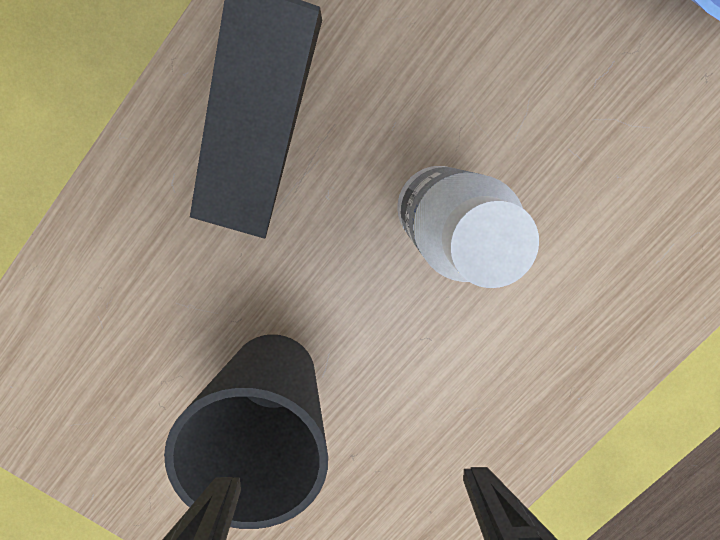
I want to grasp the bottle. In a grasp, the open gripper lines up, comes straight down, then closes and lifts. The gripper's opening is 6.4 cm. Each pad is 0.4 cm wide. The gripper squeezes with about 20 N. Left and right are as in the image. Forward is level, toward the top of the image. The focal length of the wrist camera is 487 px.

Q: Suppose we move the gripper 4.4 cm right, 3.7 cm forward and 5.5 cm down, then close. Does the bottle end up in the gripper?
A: No.
